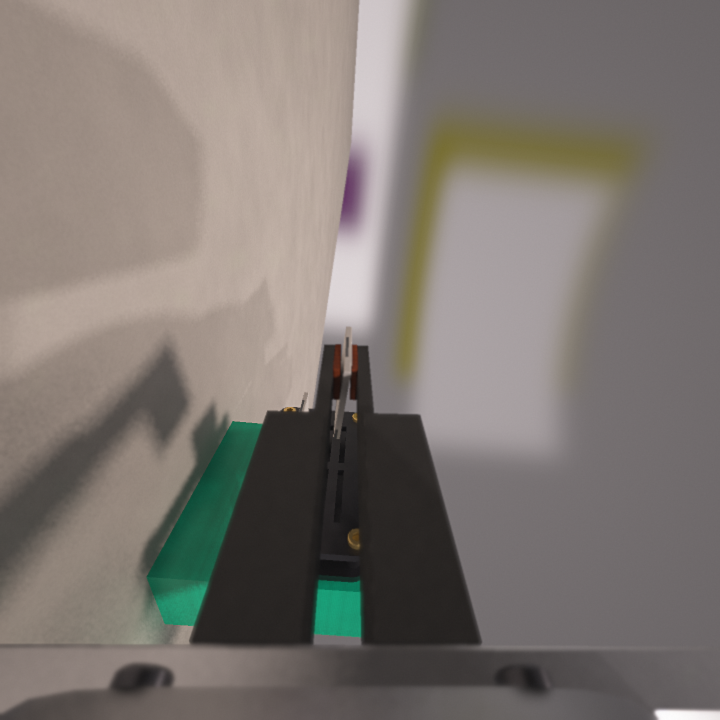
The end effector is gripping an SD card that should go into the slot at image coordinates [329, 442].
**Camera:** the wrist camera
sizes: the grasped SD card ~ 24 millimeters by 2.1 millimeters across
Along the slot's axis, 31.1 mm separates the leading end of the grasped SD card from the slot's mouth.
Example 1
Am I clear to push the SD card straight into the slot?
No. Tilt the SD card's back end 3° to the left and 11° further from the camera, pivoting on its leading end. Turn it 2° clockwise, as seen from its back end. Move the SD card 2.7 mm to the left and 17.1 mm further from the camera. Then guide it straight in.
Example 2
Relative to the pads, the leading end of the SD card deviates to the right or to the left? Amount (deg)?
6° left
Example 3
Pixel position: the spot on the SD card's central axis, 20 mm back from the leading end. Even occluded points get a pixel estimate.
(344, 374)
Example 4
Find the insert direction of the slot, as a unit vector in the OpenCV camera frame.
[-0.09, 0.88, 0.47]
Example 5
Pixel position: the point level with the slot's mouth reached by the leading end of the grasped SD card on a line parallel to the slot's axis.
(332, 470)
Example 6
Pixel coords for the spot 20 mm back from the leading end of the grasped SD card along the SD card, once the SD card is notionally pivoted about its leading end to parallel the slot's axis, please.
(341, 368)
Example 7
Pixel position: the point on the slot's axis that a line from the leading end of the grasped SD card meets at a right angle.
(333, 387)
